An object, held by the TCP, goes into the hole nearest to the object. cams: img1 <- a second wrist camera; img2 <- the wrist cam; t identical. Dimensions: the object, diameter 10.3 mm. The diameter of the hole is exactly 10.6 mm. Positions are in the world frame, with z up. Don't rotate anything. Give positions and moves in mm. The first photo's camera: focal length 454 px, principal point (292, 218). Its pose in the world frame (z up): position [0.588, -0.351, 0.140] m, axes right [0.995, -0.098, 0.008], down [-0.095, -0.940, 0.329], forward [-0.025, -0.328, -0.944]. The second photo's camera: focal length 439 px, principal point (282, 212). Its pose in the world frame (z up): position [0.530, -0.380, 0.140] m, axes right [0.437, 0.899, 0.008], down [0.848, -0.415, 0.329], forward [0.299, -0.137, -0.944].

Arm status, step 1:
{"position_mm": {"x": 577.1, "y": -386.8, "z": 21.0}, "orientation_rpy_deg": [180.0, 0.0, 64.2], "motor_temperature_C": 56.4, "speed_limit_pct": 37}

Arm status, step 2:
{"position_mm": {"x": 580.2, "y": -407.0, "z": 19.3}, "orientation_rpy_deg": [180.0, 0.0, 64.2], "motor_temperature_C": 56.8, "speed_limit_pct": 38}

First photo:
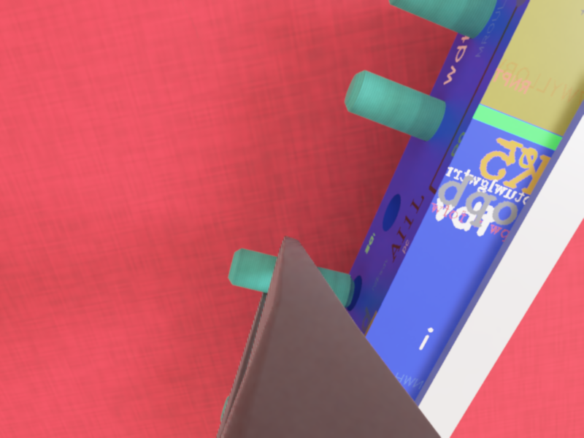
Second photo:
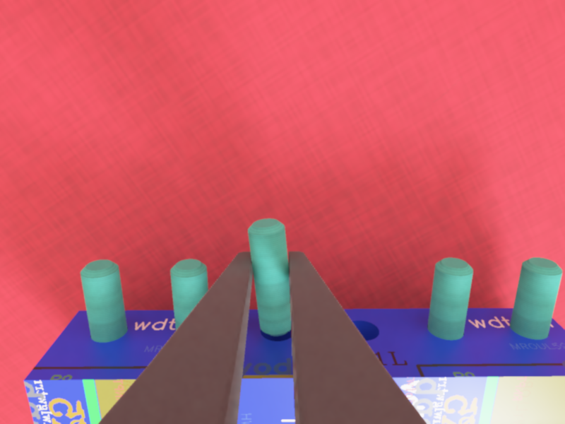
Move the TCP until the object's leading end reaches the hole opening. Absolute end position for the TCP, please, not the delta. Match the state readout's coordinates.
{"x": 581.4, "y": -407.6, "z": 18.2}
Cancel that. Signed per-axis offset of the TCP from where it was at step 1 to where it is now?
{"x": 3.1, "y": -20.2, "z": -1.7}
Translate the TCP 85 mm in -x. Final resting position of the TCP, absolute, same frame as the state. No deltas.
{"x": 495.2, "y": -407.0, "z": 19.3}
